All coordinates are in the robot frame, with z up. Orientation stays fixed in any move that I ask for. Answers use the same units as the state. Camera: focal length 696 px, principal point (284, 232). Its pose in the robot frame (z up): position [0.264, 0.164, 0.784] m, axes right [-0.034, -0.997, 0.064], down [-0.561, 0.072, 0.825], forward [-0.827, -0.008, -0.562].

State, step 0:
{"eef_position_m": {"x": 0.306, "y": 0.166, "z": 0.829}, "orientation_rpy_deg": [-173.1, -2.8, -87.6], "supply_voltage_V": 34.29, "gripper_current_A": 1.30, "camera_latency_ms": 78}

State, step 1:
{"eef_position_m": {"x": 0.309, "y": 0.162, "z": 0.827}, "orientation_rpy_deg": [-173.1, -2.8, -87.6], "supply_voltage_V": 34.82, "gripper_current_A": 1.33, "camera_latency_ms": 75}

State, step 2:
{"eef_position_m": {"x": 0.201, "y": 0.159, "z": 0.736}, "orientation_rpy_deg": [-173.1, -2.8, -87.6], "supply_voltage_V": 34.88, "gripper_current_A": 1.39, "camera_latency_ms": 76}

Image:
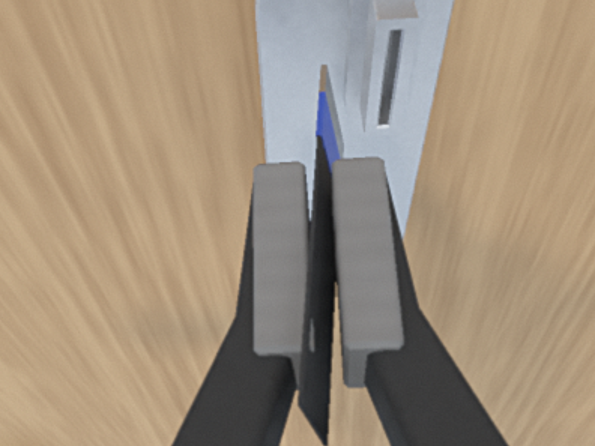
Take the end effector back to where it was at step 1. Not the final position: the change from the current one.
{"x": 0.108, "y": 0.003, "z": 0.091}
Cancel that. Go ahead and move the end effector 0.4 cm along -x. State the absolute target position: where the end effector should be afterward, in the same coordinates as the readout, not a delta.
{"x": 0.197, "y": 0.159, "z": 0.736}
